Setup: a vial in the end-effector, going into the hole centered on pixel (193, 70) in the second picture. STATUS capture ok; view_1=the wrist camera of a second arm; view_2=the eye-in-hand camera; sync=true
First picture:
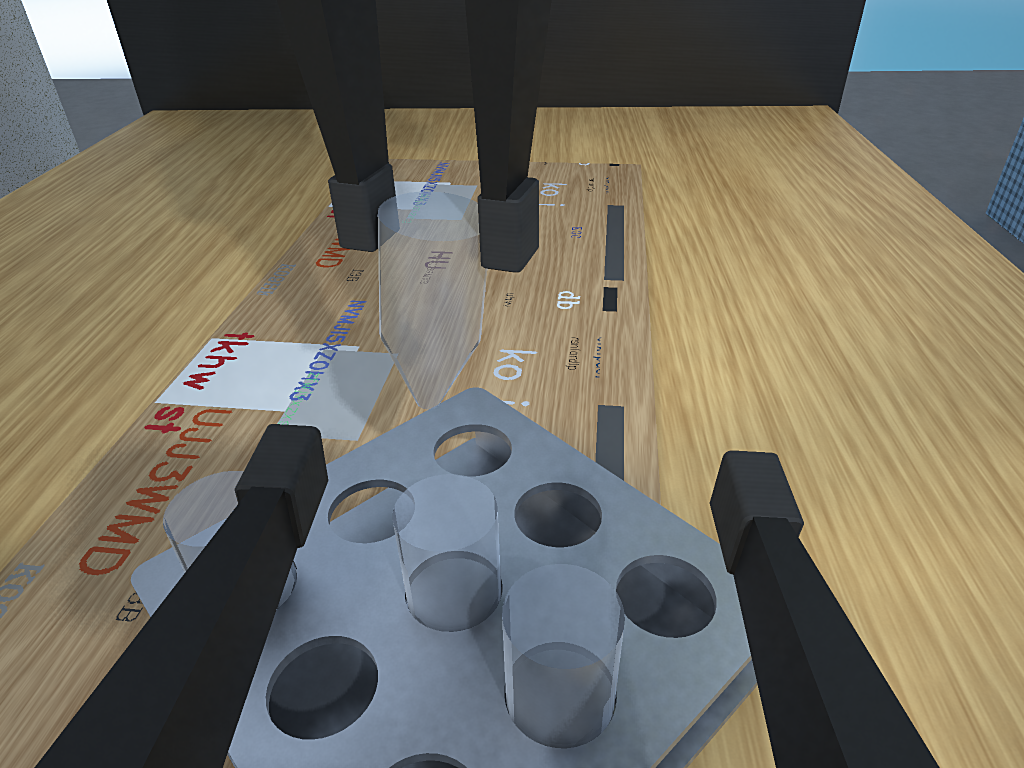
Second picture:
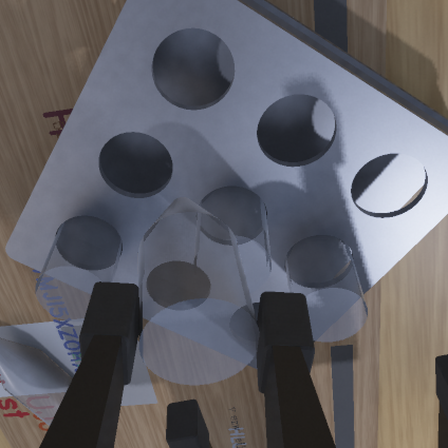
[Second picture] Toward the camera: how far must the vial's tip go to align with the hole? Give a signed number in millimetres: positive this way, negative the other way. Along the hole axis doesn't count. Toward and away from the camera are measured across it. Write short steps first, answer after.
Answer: The second picture: tip at (182, 206), hole at (193, 70)
The first picture: tip at (428, 401), hole at (472, 449)
Let g be the gap along the axis, d the offset away from the second picture's camera, and s the offset to the right in the second picture
s ≈ 1.8 mm
In the second picture it looks 38.9 mm out along the axis: 0.33 g + 0.94 d - 0.01 s = 38.9
In the first picture it looks 14.4 mm out along the axis: 0.75 g - 0.58 d - 0.32 s = 14.4
Solving: g = 40.9 mm, d = 27.0 mm
Final answer: 27.0
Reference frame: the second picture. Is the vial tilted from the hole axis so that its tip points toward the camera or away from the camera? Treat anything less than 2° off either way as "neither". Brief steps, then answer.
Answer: If it were straight, the vial would be seen about 32° from end-on
It's seen about 32° from end-on
Its back end leans 32 - 32 = 0°
Final answer: neither
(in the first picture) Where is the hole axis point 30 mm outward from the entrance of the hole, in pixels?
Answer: (467, 379)
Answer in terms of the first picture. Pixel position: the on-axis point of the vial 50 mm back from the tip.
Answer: (434, 241)
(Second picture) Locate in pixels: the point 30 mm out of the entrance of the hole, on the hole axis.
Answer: (188, 106)
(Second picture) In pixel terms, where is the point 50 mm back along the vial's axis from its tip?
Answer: (197, 322)
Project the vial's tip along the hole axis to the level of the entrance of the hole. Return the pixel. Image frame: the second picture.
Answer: (189, 145)
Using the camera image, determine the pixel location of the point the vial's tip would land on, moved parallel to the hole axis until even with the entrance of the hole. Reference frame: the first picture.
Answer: (439, 502)
